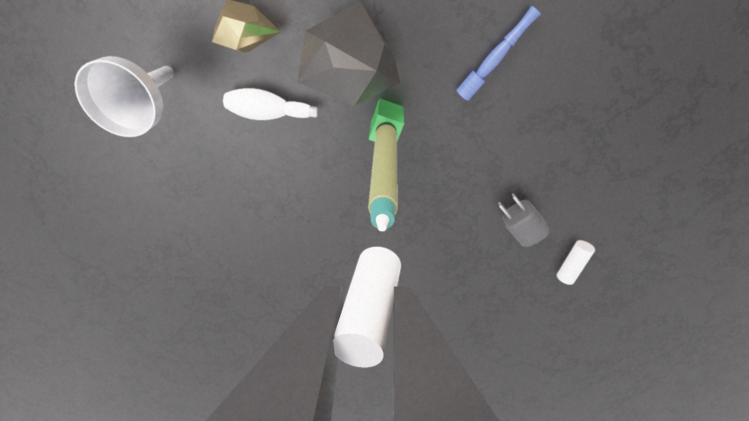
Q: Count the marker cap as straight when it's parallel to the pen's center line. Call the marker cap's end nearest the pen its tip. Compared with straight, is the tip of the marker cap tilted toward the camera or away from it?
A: The tip is tilted 2° toward the camera.
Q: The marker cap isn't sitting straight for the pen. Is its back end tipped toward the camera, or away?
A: Away
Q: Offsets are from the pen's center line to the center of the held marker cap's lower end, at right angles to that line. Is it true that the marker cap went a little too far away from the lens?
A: No
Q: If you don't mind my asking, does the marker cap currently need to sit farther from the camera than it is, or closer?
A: farther
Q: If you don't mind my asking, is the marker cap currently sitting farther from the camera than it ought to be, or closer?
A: closer
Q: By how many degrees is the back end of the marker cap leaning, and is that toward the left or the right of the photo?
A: 8°, toward the left.
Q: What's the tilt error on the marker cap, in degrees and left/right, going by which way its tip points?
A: 8° right
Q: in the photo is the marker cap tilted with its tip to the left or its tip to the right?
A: right
